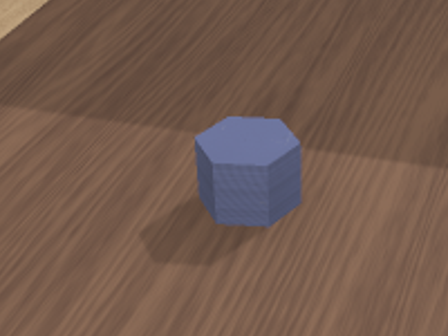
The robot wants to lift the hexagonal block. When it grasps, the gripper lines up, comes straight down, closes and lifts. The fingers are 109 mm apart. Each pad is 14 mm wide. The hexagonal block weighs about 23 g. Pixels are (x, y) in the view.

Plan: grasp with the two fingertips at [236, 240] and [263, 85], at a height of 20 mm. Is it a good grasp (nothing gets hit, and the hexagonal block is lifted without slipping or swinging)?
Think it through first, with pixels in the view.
Way in: clear.
The fingers overlap it by 6 mm from their tips.
Width at the pads: 33 mm
Once gripped, the pads press on it head-on.
Weight: about 23 g
Center of mass: [248, 170], 1 mm horizontally from the middle of where it's gripped
The pads can hold that.
Answer: Yes
